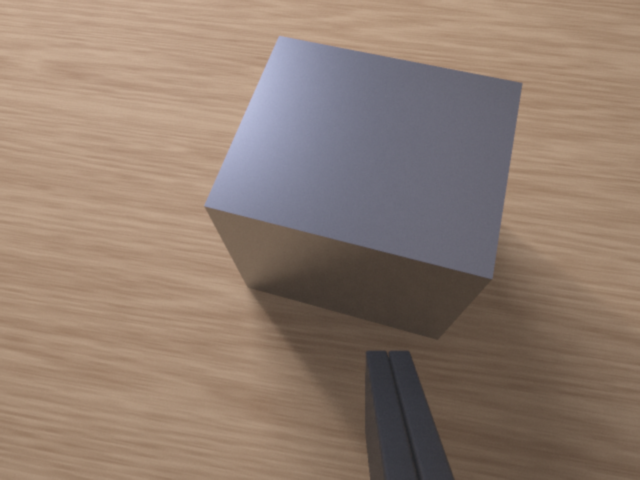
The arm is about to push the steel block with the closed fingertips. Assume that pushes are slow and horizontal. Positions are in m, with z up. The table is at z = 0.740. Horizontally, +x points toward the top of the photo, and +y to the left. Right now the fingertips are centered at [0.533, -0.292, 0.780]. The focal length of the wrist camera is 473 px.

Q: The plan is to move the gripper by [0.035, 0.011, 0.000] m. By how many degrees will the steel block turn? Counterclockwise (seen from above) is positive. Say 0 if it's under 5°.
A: -11

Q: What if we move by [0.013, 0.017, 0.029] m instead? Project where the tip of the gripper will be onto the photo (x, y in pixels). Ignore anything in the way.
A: [290, 279]

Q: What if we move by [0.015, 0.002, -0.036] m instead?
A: [362, 347]

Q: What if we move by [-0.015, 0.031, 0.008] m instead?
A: [210, 478]

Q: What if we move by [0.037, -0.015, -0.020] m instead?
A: [426, 252]

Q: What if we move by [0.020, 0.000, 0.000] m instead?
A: [381, 293]
